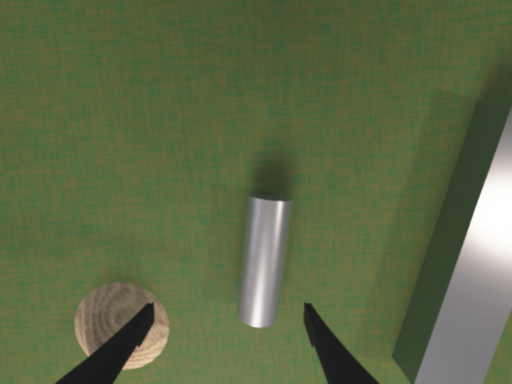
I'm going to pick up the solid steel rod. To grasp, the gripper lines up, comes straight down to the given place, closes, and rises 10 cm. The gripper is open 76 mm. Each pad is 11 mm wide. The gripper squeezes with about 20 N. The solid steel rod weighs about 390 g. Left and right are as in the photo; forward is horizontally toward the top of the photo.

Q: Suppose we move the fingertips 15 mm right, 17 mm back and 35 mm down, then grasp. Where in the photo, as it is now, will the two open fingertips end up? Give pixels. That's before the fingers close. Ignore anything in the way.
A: [198, 305] and [316, 305]

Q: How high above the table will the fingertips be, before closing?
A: 22 mm

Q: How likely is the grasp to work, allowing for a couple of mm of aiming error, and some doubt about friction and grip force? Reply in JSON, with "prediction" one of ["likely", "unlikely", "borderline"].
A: {"prediction": "unlikely"}

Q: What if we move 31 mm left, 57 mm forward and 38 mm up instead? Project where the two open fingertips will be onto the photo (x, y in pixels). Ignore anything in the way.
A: [17, 217] and [239, 219]

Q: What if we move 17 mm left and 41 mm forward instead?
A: [114, 234] and [270, 234]

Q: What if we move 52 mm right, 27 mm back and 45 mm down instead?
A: [255, 311] and [365, 311]

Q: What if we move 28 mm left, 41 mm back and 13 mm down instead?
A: [115, 367] and [248, 367]

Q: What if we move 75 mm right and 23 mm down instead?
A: [295, 289] and [421, 289]

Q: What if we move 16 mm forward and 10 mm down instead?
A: [159, 273] and [300, 273]

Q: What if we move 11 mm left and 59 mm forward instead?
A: [126, 197] and [284, 198]
